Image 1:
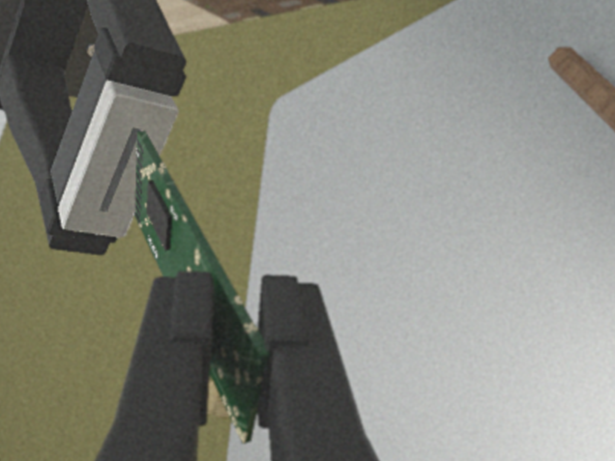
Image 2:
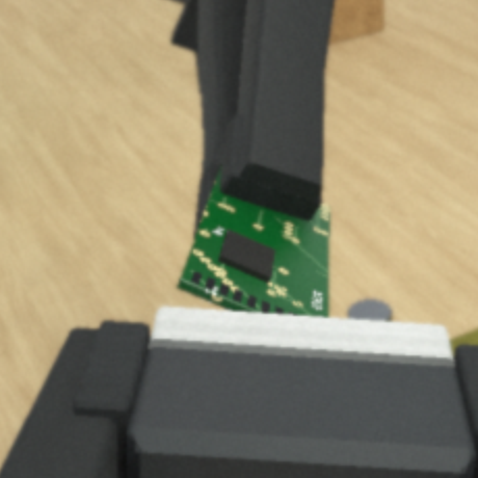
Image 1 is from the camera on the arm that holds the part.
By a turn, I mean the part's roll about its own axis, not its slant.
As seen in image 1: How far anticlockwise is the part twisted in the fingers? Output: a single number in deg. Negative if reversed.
-3
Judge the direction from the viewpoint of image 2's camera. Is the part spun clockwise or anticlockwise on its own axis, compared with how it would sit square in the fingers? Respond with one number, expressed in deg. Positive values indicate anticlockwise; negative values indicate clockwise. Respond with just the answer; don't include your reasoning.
3
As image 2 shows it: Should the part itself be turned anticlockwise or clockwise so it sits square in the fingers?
clockwise
